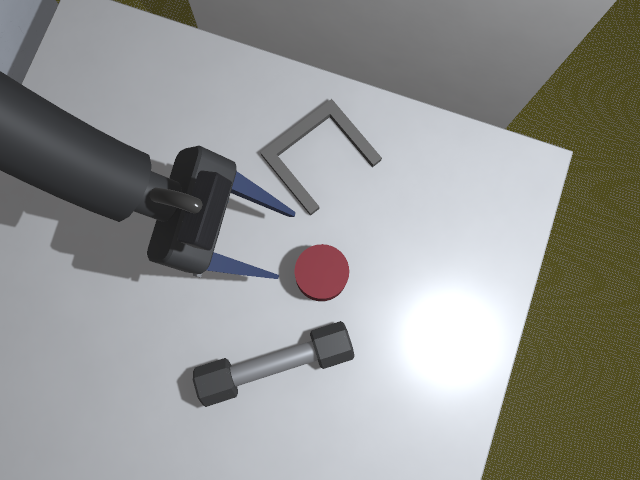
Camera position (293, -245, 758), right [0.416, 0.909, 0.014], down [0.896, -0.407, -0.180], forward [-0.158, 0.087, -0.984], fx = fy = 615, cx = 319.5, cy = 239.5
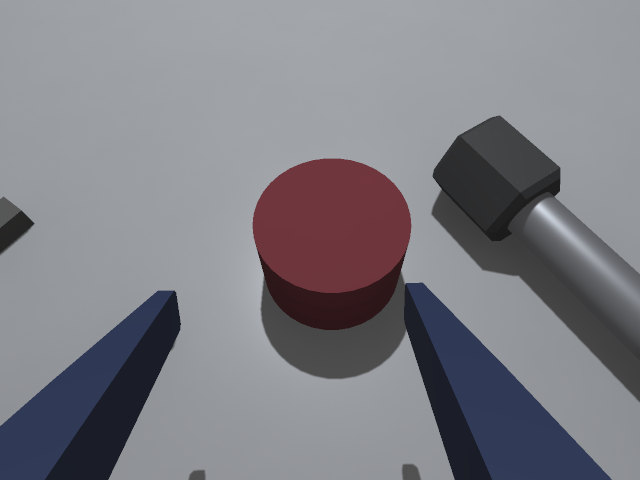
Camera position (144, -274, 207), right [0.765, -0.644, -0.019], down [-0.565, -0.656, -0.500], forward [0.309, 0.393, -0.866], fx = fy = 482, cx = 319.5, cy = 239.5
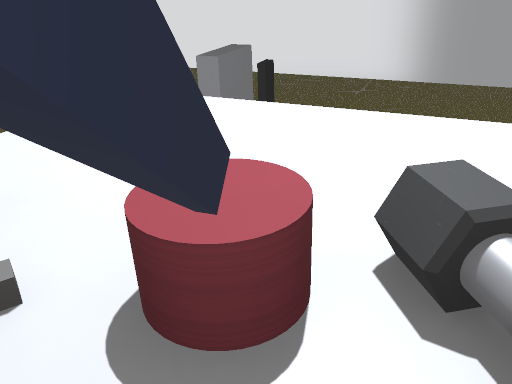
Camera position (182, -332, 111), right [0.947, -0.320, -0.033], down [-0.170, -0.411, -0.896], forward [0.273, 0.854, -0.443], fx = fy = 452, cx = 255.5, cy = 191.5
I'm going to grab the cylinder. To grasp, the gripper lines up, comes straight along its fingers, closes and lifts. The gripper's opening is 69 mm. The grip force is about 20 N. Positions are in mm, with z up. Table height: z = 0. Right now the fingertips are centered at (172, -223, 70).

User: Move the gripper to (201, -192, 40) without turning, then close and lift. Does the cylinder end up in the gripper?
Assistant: No

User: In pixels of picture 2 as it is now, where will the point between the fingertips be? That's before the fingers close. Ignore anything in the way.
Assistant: (304, 234)

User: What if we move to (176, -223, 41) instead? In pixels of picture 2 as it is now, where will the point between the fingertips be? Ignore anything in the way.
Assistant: (305, 328)

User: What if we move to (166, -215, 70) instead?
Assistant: (260, 298)
